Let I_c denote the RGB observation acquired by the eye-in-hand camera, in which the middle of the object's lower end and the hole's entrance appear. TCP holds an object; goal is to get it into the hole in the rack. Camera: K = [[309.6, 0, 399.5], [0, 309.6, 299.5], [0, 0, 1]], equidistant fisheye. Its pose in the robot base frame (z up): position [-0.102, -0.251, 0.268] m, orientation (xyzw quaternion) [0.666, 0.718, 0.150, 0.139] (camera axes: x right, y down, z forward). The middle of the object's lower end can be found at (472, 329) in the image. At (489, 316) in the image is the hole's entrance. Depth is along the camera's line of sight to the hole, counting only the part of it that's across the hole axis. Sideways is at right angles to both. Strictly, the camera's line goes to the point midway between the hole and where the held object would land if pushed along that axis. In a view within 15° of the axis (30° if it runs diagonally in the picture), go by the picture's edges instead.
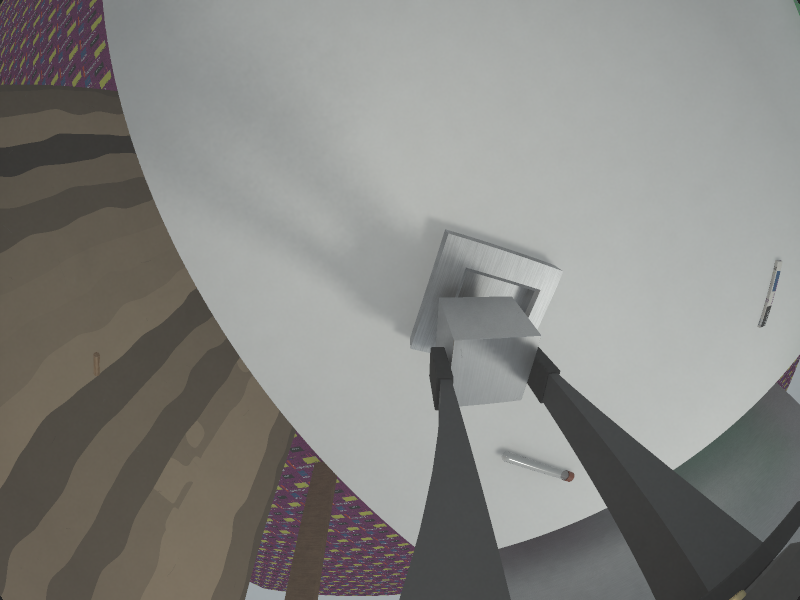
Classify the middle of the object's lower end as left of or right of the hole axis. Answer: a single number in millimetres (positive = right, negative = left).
-10.8
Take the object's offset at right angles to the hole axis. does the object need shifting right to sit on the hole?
yes
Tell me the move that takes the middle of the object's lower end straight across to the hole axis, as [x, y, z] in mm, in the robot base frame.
[-3.9, 10.5, 0.0]
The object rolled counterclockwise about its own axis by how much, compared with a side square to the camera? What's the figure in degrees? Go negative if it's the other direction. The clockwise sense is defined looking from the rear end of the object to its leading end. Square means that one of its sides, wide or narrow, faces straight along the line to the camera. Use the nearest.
-27
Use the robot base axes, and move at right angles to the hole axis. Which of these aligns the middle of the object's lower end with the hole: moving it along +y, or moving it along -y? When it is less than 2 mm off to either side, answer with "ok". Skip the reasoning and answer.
+y
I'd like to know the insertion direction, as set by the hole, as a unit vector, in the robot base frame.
[0.00, 0.00, -1.00]
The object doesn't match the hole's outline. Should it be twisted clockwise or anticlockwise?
clockwise
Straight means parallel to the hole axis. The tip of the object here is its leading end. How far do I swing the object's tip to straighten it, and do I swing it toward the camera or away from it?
5°, away from the camera
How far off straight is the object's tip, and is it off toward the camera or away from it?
5°, toward the camera
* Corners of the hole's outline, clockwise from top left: (468, 272), (536, 292), (507, 354), (442, 340)
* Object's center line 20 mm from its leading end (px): (483, 353)
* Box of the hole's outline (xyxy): [442, 272, 536, 354]
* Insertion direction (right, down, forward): [0.00, -0.40, 0.92]
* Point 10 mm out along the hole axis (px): (495, 326)
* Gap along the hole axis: 7.2 mm
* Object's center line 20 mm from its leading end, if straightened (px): (481, 351)
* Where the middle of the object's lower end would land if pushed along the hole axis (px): (469, 322)
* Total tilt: 5 degrees
